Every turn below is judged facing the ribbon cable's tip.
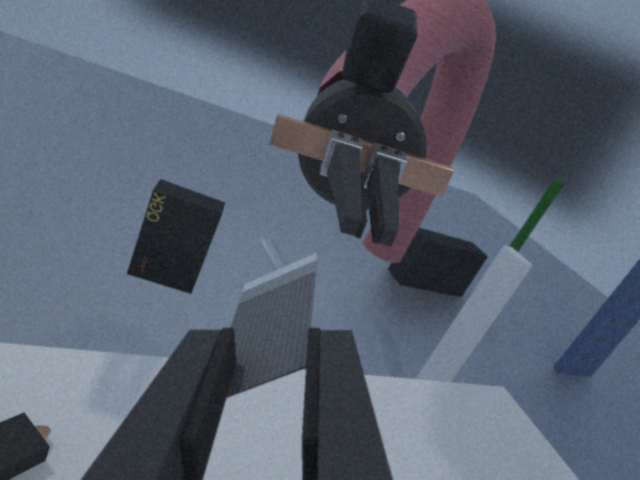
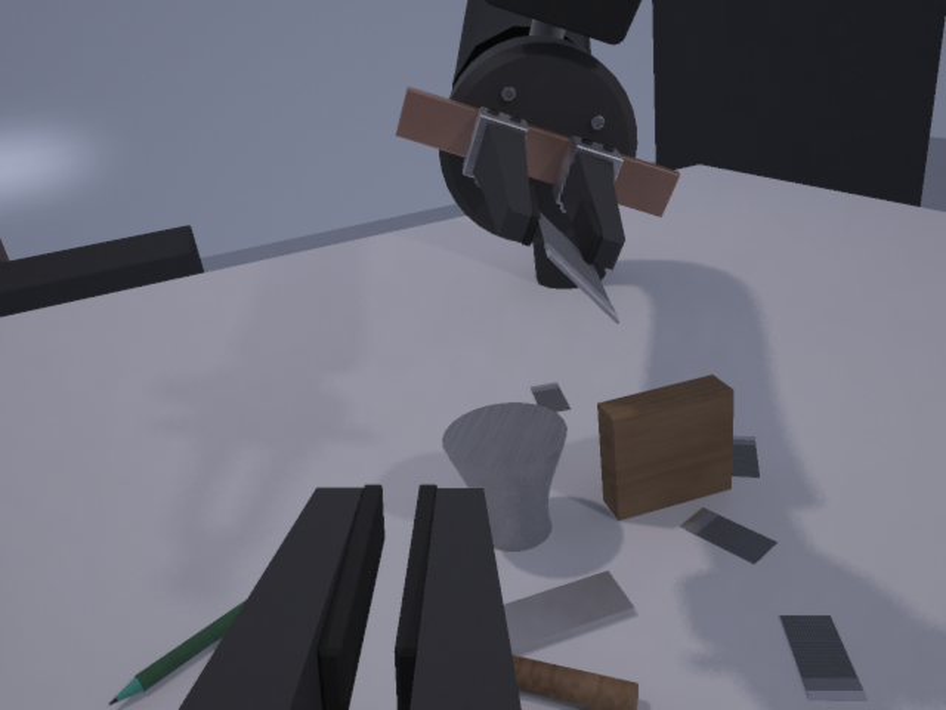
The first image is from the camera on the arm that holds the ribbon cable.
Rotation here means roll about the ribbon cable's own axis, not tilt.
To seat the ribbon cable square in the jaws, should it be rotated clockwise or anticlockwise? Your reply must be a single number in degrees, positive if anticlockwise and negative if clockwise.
27

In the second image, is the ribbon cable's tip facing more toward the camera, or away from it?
toward
